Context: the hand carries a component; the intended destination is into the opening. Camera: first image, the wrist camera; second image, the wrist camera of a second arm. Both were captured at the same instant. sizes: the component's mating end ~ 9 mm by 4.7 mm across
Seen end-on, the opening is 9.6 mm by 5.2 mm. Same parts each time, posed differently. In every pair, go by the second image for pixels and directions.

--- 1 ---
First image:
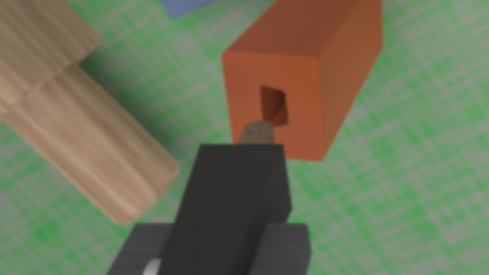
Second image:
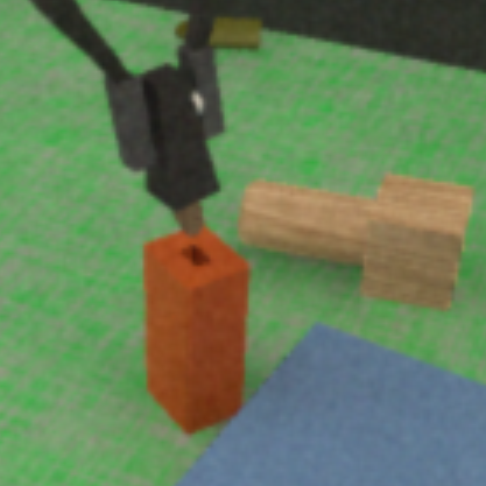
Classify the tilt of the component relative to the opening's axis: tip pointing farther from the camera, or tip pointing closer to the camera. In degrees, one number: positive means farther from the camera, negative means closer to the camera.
0

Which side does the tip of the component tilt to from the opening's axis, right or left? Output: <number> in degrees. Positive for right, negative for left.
9

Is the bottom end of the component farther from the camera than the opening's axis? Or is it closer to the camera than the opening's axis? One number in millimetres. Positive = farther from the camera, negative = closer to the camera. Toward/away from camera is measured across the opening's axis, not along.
-0.8

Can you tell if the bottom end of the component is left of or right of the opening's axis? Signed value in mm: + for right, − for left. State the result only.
-1.5

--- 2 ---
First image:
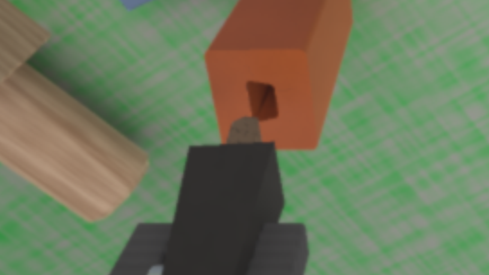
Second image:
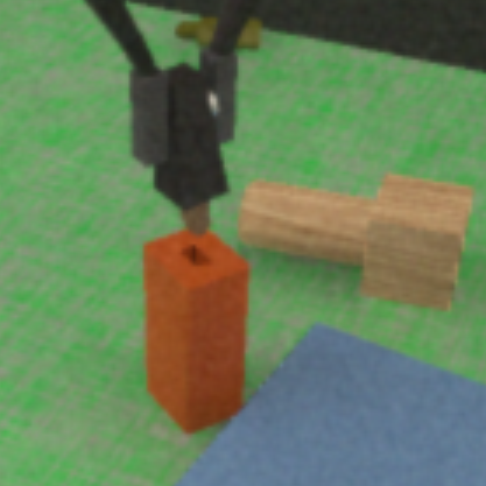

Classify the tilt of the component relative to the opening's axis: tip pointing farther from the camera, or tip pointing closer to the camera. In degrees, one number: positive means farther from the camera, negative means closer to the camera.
0

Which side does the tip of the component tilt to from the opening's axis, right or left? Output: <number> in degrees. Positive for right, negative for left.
6

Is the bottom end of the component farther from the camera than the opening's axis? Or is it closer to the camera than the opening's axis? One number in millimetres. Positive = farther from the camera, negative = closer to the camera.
0.2

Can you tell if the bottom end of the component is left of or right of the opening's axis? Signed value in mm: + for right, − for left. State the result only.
-0.1

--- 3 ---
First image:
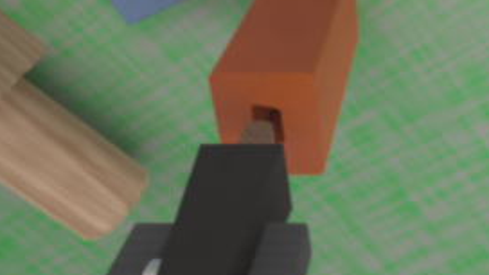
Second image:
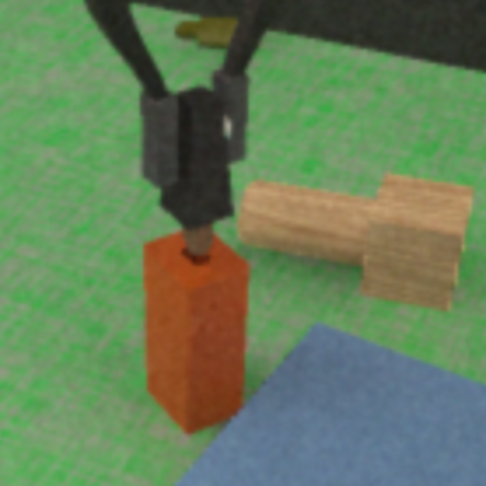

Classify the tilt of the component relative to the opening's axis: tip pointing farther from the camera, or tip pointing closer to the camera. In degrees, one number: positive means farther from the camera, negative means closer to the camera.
0

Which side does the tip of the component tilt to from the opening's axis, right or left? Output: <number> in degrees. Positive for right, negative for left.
0

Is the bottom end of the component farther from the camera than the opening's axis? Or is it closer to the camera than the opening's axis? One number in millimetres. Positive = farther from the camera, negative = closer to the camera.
0.0

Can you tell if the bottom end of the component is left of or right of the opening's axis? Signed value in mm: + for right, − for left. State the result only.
0.0

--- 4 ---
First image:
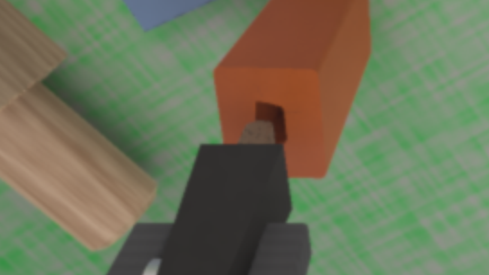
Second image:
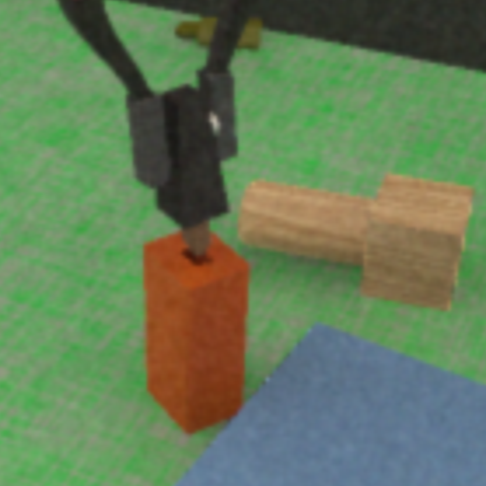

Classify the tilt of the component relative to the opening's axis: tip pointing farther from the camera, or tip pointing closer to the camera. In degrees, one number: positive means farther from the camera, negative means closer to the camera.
-2

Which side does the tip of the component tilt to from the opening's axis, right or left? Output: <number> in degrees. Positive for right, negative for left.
5

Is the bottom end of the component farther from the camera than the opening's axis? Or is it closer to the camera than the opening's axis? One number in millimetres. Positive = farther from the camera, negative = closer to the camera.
1.5

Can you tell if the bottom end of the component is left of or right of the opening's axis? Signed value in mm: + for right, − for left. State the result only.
0.1
